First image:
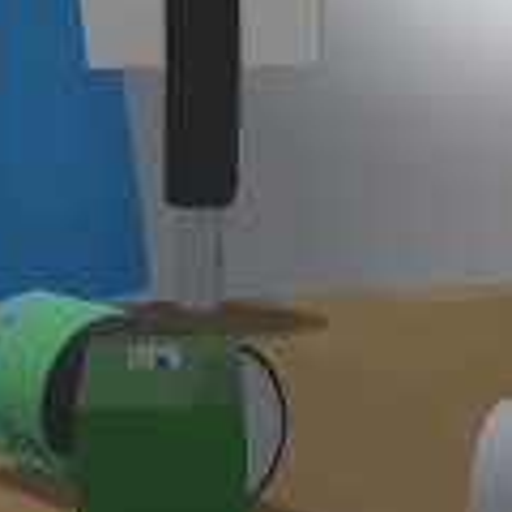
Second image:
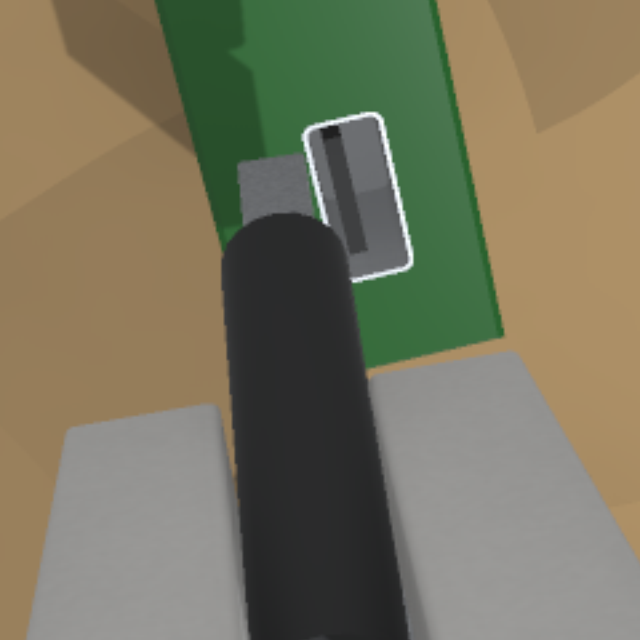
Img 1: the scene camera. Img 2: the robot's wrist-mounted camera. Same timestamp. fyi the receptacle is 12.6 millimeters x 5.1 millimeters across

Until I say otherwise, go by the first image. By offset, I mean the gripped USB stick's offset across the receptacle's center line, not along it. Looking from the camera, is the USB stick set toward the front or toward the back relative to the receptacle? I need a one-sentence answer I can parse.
It is set toward the front.

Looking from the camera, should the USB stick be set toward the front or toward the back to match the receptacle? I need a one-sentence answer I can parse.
It should be set toward the back.

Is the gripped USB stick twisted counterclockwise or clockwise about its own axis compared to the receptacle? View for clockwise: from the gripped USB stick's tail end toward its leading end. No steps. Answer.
Clockwise

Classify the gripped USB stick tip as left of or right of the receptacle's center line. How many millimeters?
Right, 5.5 mm

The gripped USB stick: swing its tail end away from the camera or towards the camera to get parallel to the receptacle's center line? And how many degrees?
0°

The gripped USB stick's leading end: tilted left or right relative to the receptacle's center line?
Left

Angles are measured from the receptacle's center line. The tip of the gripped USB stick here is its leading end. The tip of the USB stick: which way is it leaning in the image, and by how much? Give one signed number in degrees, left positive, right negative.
2°
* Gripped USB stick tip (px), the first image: (200, 302)
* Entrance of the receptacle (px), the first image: (154, 357)
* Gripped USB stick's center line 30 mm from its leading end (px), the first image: (204, 41)
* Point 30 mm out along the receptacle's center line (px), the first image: (149, 101)
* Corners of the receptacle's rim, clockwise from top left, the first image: (133, 348), (176, 347), (175, 367), (131, 368)
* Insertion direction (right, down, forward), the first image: [0.02, 0.98, 0.19]
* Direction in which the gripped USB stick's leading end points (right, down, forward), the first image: [-0.01, 0.98, 0.19]
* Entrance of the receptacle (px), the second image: (359, 199)
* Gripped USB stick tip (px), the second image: (283, 232)
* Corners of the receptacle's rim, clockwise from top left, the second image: (305, 130), (377, 113), (410, 264), (342, 281)
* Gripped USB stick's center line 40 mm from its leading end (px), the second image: (328, 602)
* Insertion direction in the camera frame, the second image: [-0.13, -0.49, 0.86]
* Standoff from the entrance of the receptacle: 6.9 mm
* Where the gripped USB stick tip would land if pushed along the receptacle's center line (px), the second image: (274, 184)
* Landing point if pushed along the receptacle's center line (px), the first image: (201, 361)

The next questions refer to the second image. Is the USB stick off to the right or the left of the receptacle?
It's off to the left.

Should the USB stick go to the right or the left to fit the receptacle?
It should go to the right.

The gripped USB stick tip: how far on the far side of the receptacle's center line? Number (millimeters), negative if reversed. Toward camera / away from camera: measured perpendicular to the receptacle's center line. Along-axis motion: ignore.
-2.6

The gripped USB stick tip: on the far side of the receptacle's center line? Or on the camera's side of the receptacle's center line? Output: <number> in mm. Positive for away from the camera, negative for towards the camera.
-2.6
